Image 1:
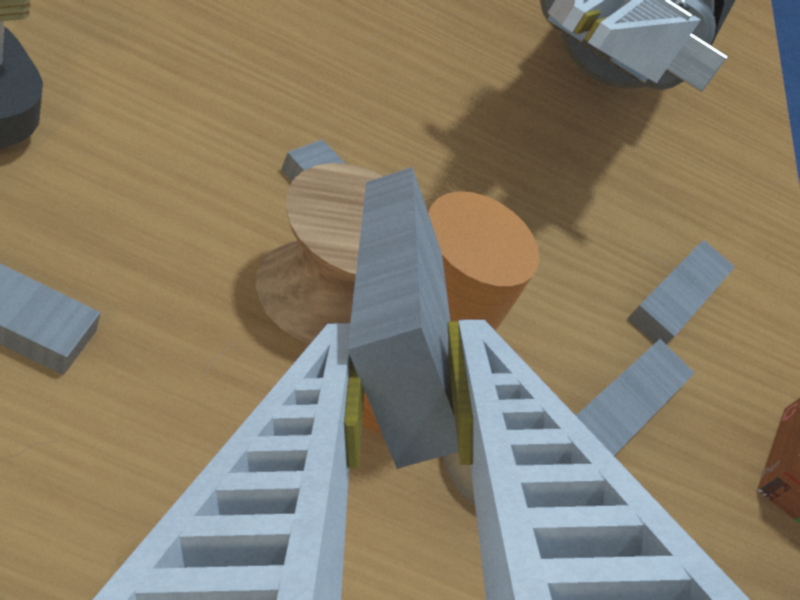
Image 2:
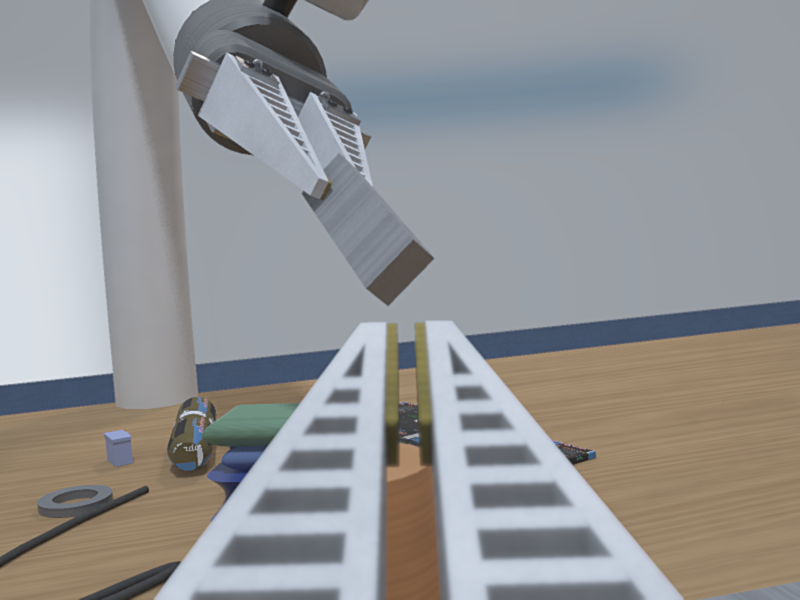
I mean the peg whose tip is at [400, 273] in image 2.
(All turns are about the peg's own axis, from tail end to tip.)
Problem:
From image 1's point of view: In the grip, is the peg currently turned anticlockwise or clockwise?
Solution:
Anticlockwise

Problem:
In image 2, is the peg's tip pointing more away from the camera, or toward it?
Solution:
Toward
